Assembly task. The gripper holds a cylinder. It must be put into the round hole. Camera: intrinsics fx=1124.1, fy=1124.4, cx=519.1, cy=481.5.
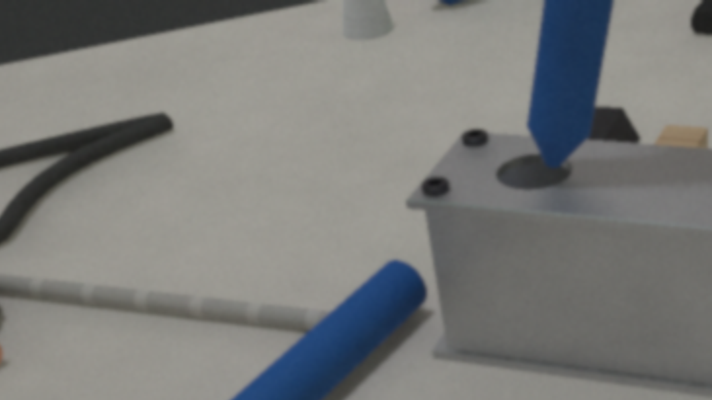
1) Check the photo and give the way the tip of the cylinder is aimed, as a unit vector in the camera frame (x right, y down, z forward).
[-0.13, 0.73, 0.67]
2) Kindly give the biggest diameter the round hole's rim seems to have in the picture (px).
77 px
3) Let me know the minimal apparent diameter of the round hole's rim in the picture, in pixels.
35 px
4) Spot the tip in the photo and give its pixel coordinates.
(552, 164)
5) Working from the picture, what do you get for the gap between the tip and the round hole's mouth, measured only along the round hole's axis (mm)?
2 mm
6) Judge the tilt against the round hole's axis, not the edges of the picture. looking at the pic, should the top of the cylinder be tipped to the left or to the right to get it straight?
left
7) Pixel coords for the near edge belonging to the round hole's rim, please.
(535, 189)
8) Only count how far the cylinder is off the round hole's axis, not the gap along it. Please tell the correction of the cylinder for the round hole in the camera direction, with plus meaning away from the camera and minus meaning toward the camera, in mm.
+2 mm
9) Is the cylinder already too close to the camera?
Yes
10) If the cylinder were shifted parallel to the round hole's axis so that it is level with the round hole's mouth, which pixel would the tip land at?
(553, 174)
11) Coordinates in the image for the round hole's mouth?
(534, 171)
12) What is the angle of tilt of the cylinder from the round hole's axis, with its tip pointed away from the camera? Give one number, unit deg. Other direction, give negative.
1
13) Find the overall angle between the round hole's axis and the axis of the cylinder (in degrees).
12°
